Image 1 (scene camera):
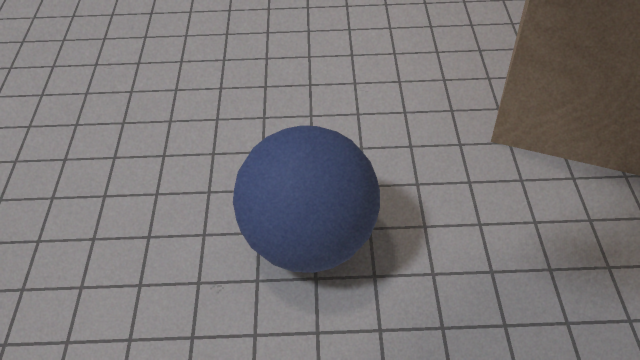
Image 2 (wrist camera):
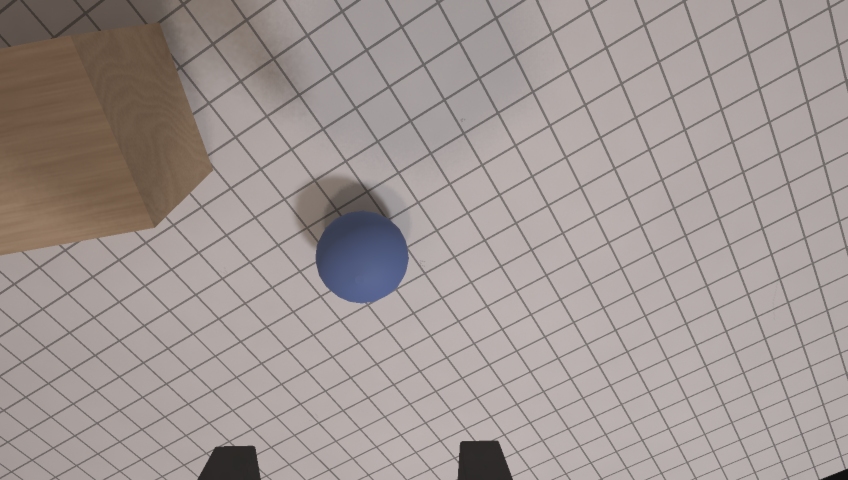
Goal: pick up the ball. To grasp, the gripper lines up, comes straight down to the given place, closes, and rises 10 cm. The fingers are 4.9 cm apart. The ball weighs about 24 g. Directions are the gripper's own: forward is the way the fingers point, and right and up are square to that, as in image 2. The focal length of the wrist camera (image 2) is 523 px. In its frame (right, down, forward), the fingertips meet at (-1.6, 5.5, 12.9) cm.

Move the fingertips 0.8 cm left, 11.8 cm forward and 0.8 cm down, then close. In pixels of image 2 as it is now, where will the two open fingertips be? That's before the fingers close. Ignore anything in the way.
(305, 265) and (413, 264)

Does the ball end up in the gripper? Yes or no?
Yes

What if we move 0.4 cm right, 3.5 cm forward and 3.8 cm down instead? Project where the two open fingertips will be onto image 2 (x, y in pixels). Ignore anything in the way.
(309, 460) and (453, 456)

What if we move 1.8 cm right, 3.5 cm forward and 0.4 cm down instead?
(345, 380) and (503, 377)

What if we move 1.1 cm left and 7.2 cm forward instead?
(274, 305) and (407, 304)

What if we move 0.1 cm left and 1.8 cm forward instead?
(269, 411) and (446, 408)

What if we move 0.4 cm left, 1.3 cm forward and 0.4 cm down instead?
(257, 437) and (439, 433)
